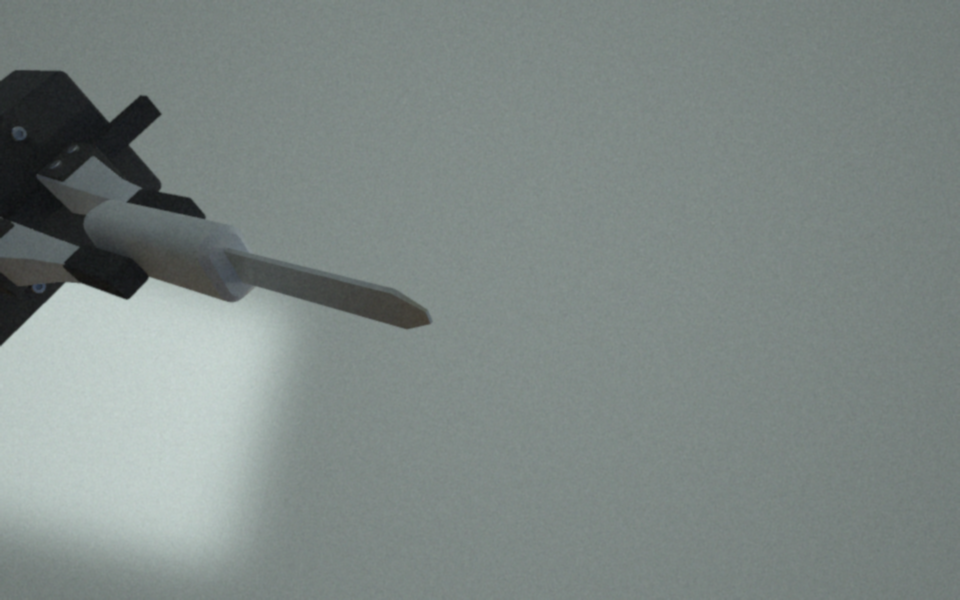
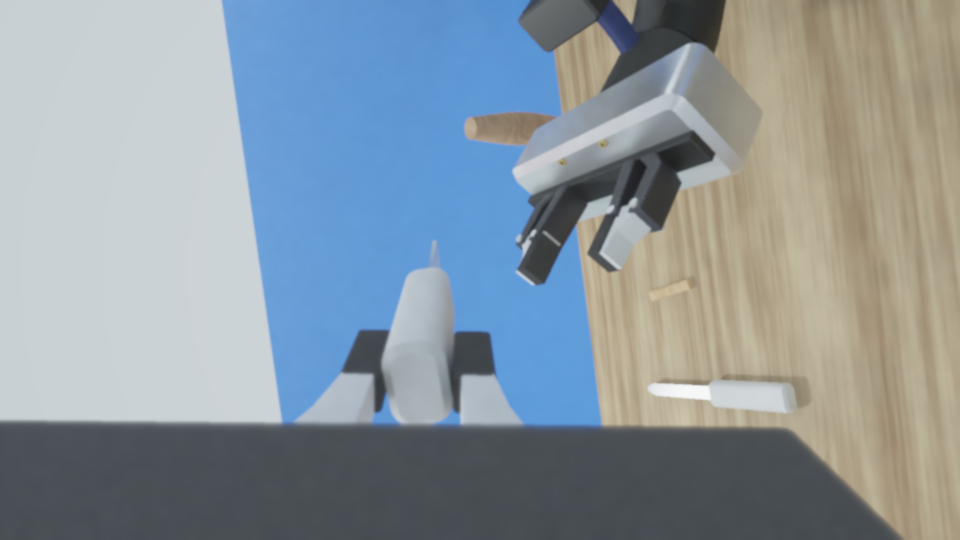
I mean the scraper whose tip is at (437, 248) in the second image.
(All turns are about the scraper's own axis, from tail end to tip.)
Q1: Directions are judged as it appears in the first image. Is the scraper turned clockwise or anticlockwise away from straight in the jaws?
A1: Clockwise

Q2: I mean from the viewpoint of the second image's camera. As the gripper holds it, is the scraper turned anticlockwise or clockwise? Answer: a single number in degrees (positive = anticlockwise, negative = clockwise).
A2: 10

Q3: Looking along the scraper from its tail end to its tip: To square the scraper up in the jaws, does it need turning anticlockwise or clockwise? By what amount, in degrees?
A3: Clockwise, 10°

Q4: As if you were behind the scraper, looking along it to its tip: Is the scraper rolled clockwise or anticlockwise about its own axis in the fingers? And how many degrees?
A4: Anticlockwise, 10°
